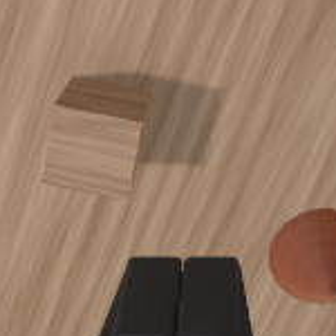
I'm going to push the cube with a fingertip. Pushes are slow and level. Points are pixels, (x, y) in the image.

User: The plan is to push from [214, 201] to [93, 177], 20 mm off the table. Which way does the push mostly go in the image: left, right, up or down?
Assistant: left

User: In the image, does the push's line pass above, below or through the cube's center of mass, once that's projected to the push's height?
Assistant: Below it

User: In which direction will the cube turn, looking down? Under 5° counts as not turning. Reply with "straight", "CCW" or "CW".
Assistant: CW
